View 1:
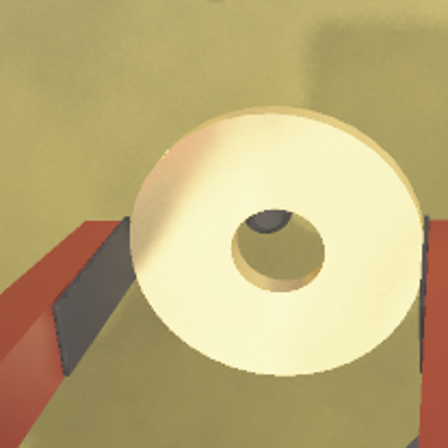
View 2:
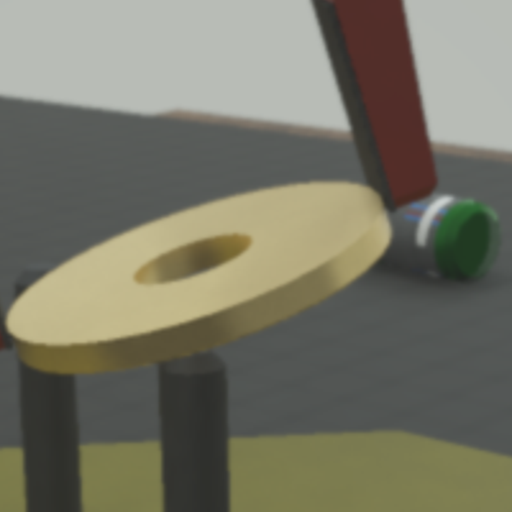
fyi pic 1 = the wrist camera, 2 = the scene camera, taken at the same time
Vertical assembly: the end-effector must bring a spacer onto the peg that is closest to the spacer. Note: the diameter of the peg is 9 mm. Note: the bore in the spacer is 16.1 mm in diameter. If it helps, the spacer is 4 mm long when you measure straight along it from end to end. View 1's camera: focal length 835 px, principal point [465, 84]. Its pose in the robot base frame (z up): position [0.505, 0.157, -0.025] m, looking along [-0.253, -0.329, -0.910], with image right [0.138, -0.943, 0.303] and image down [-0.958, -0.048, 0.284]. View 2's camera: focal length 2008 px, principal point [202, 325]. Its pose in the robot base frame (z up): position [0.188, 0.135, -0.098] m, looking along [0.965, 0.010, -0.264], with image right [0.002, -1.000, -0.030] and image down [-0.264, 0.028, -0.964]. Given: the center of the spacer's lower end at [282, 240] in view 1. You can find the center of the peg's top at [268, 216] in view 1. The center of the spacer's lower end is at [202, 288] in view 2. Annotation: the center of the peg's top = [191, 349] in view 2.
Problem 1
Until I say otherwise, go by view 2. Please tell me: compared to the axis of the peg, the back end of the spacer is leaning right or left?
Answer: Left
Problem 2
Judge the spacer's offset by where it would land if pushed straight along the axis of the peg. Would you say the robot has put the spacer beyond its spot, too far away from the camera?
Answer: No
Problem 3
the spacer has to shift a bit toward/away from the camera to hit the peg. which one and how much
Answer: away, 1 mm
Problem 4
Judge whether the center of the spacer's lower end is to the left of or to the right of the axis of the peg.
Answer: Right
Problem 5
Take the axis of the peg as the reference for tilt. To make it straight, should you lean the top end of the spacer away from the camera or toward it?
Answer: away
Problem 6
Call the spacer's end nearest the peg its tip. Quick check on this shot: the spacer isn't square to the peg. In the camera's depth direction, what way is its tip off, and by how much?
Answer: Away from the camera, 3°
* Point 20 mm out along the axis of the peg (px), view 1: [279, 268]
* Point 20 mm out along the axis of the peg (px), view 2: [186, 198]
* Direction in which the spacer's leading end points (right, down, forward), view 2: [0.31, 0.90, 0.30]
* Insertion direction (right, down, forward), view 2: [0.03, 0.96, 0.26]
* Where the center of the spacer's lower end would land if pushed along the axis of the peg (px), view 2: [204, 350]
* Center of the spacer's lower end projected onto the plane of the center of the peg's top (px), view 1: [277, 219]
